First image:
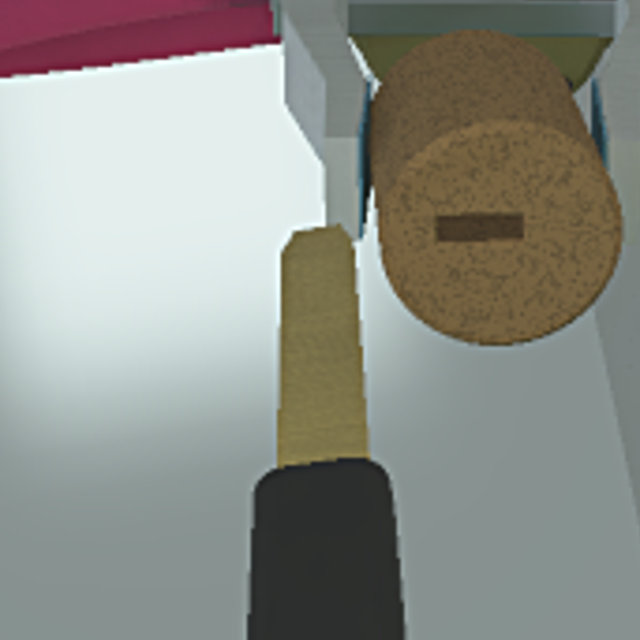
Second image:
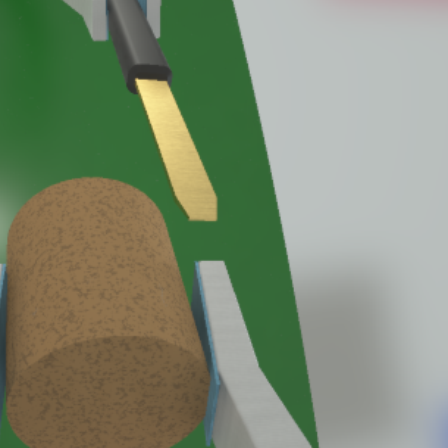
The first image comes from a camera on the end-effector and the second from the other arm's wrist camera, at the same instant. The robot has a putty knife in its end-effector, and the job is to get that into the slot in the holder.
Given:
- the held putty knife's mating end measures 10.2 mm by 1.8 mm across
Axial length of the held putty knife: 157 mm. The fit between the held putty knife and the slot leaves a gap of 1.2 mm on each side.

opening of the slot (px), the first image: [481, 229]
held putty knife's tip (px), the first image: [317, 230]
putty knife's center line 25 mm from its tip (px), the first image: [319, 302]
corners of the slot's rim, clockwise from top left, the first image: [437, 216], [524, 214], [524, 241], [437, 243]
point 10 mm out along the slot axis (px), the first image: [487, 256]
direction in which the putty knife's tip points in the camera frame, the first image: [0.02, -0.44, 0.90]
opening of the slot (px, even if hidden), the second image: [100, 234]
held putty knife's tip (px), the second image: [202, 219]
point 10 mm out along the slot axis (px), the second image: [96, 209]
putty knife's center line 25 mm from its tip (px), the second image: [181, 163]
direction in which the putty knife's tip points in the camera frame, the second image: [0.09, 0.44, -0.90]
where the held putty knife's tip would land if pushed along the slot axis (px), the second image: [204, 222]
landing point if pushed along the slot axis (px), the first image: [317, 226]

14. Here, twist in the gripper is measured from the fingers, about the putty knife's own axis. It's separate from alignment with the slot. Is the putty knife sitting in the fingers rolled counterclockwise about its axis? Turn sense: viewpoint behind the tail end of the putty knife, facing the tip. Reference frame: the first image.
yes

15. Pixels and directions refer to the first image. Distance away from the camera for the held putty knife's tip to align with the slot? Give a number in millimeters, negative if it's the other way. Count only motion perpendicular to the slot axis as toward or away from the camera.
4

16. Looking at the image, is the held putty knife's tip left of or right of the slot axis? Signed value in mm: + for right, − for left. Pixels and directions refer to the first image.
-24

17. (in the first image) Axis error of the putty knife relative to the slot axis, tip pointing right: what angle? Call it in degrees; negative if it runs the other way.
0

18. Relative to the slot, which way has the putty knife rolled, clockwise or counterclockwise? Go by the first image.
counterclockwise
